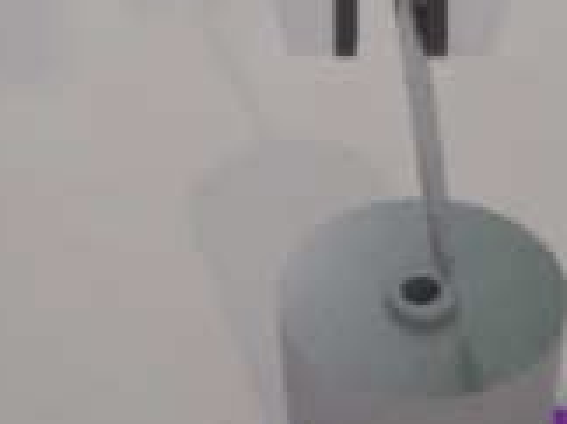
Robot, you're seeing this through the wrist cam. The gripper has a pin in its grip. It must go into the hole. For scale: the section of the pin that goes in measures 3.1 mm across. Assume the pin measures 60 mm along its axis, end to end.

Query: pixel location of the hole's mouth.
(421, 290)

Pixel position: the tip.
(448, 285)

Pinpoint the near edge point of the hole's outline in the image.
(420, 304)

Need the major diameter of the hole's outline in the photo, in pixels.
41 px

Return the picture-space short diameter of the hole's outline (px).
28 px

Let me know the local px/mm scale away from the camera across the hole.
5.3

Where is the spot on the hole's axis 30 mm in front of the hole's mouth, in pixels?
(425, 99)

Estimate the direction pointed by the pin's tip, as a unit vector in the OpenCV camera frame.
[0.12, 0.87, 0.48]

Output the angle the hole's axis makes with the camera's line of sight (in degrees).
46 degrees

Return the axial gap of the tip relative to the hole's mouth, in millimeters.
1.7 mm

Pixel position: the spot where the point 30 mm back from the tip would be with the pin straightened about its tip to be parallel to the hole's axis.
(456, 91)

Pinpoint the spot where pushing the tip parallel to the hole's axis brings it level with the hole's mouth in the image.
(448, 295)

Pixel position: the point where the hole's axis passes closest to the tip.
(421, 280)

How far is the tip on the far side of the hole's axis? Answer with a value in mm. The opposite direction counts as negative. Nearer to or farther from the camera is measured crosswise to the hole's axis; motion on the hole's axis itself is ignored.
-0.8

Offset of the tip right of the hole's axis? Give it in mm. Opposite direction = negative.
3.5

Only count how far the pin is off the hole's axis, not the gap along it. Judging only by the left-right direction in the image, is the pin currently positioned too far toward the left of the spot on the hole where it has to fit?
No

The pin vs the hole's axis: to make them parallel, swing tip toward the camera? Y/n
no

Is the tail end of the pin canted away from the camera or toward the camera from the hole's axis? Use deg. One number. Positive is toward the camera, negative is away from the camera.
-2

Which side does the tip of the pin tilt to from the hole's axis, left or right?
right
